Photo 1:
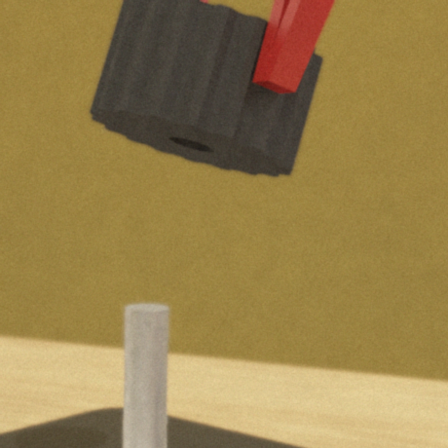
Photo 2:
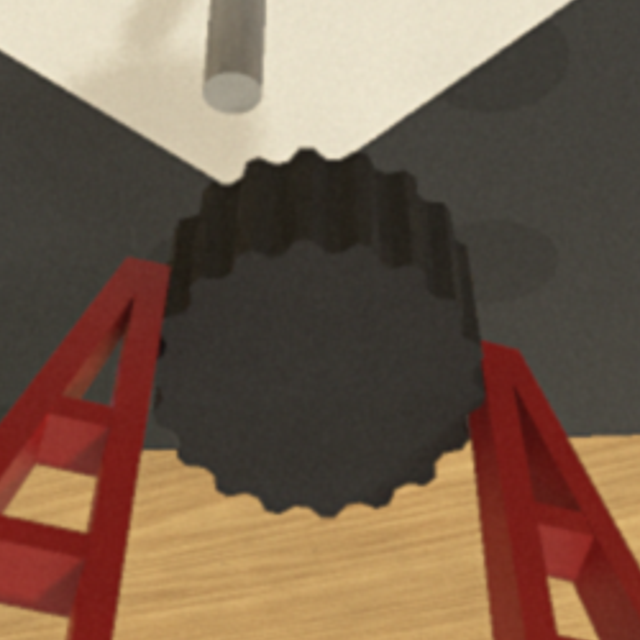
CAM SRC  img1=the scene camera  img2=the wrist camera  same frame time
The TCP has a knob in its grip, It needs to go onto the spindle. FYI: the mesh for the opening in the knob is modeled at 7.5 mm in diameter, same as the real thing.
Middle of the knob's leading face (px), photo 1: x=191, y=144
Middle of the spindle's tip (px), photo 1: x=146, y=307
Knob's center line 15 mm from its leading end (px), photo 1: x=217, y=57
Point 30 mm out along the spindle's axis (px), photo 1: x=149, y=129
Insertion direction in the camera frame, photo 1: [-0.04, 0.99, 0.13]
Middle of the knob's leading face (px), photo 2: x=317, y=282
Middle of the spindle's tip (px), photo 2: x=232, y=93
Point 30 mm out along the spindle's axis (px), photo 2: x=220, y=292
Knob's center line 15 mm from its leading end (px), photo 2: x=316, y=361
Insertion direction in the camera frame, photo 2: [0.01, -0.73, 0.68]
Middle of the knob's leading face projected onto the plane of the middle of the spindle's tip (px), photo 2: x=319, y=97
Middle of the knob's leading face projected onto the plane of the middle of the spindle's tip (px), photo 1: x=188, y=317
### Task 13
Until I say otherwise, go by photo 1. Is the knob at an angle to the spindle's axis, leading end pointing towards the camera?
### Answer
Yes
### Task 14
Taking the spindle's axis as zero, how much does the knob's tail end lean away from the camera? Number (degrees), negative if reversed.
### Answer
14
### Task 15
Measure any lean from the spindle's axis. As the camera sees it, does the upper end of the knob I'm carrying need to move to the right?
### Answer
No
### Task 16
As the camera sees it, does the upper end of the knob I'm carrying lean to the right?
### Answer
Yes
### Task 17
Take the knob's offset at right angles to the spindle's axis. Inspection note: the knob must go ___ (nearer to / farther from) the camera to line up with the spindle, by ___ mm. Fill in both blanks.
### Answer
Farther from, 8 mm
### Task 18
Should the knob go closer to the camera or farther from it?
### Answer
Farther
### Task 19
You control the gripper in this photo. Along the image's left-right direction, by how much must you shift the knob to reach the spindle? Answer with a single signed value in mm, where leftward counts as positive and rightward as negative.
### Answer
+7 mm
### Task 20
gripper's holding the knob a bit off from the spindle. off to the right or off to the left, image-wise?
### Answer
to the right
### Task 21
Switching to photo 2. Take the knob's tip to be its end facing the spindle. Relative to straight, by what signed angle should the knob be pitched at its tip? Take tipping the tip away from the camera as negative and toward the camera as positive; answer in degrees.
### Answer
+20°
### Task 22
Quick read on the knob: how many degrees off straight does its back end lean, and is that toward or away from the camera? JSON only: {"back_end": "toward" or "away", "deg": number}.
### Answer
{"back_end": "toward", "deg": 20}
